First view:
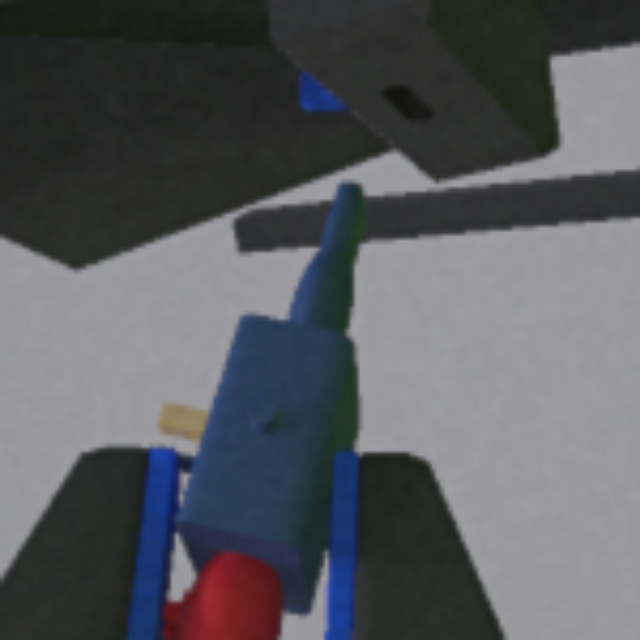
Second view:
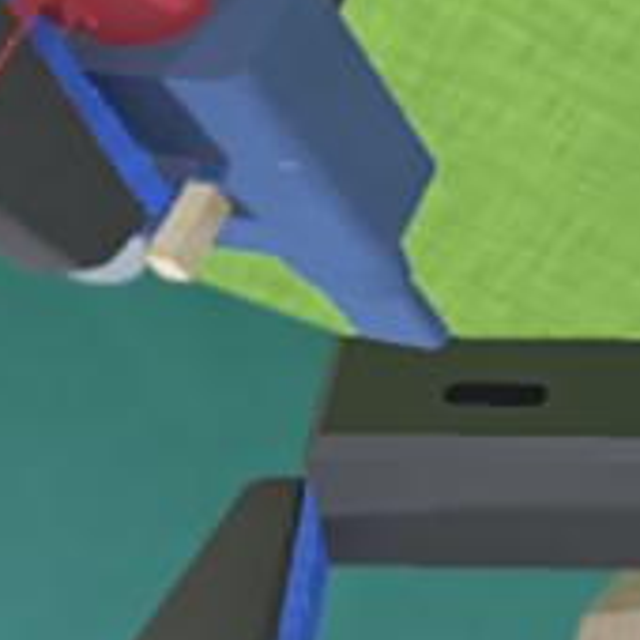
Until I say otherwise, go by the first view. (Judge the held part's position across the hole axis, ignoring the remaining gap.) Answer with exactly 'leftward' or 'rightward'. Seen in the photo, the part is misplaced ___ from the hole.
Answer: leftward
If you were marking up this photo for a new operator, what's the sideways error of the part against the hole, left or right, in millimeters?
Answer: Left, 6 mm
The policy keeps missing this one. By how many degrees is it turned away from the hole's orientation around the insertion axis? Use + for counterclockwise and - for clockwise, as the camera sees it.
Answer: -21.0°
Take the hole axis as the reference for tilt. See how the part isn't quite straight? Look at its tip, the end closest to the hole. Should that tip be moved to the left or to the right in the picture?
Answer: Left
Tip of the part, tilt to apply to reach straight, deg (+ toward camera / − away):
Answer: 11.0°
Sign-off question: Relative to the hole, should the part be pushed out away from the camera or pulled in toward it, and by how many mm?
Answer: Out away from the camera, 4 mm
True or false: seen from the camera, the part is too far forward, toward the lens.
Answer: True
